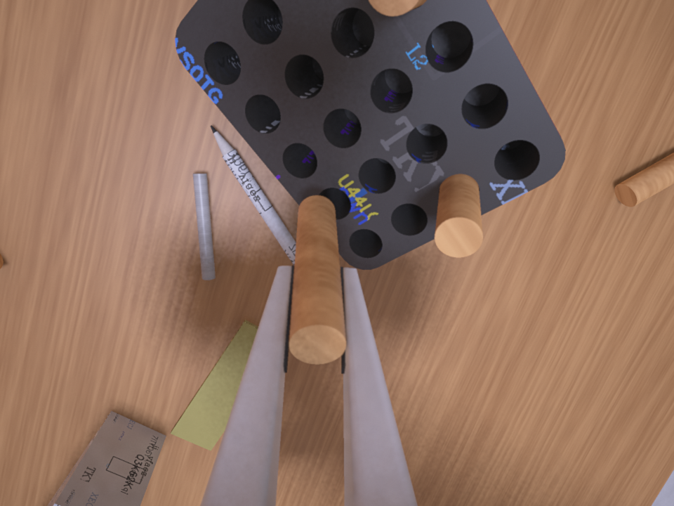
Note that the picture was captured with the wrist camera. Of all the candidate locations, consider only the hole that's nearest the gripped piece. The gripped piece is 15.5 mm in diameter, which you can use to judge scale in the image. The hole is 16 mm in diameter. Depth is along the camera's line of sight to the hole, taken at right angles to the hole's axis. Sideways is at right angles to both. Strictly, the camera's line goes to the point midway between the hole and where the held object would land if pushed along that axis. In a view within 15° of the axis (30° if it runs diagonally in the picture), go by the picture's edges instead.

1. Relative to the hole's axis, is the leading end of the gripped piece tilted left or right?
Left
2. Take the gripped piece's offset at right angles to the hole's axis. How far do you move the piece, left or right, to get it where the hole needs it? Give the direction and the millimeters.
5 mm right
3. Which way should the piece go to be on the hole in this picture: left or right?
right
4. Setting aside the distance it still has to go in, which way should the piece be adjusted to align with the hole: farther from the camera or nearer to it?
Farther
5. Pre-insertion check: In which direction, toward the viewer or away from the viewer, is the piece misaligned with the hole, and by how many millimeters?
Toward the viewer, 1 mm
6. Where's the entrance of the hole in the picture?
[334, 204]
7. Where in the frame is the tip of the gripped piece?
[316, 212]
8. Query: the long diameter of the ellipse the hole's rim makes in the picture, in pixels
35
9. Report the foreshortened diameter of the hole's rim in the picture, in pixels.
31
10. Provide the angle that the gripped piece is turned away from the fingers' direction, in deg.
12
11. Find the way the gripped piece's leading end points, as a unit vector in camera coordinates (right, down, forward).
[-0.04, -0.57, 0.82]
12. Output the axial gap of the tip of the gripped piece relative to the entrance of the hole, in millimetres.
15
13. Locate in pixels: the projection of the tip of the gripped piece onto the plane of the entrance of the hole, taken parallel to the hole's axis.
[326, 197]
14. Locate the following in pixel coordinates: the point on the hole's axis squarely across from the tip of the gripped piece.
[325, 219]
